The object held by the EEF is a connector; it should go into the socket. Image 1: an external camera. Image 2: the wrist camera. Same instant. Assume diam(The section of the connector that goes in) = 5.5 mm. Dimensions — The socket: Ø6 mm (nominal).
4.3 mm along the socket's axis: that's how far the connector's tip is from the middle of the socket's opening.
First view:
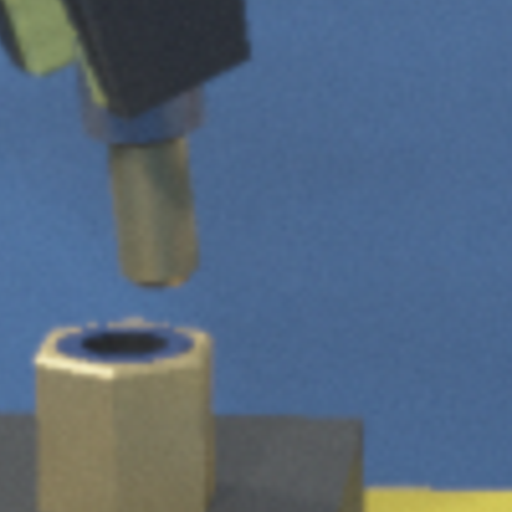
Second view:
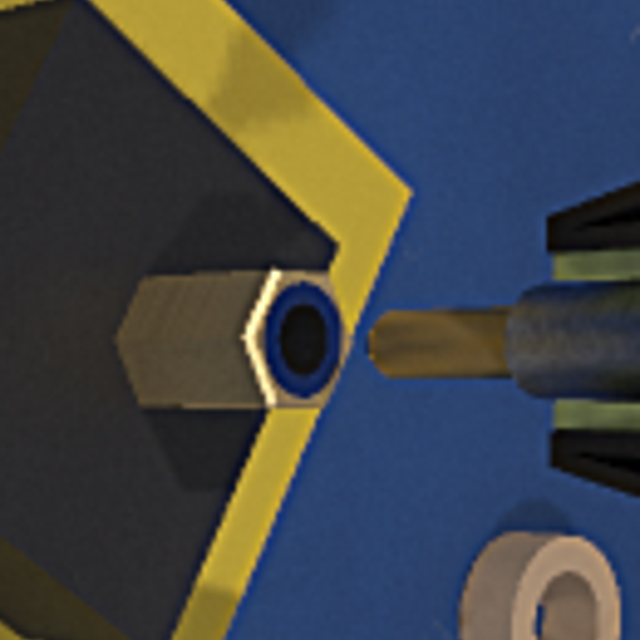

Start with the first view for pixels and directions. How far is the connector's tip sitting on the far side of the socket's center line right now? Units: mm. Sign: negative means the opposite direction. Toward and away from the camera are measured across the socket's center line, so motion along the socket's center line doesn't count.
0.7

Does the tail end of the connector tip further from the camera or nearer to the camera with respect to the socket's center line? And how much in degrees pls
2° nearer

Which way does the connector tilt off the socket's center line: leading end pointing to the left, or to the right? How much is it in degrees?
5° right

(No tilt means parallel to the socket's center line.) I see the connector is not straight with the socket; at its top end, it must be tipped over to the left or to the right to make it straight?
It must be tipped to the right.
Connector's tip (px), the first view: (161, 279)
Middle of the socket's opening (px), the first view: (124, 344)
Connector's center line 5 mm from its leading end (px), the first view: (154, 209)
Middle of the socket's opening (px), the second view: (303, 339)
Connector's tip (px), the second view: (384, 345)
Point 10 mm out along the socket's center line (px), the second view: (447, 336)
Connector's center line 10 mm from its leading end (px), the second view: (531, 342)
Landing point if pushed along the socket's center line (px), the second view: (325, 346)
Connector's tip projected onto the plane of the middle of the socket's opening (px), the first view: (163, 341)
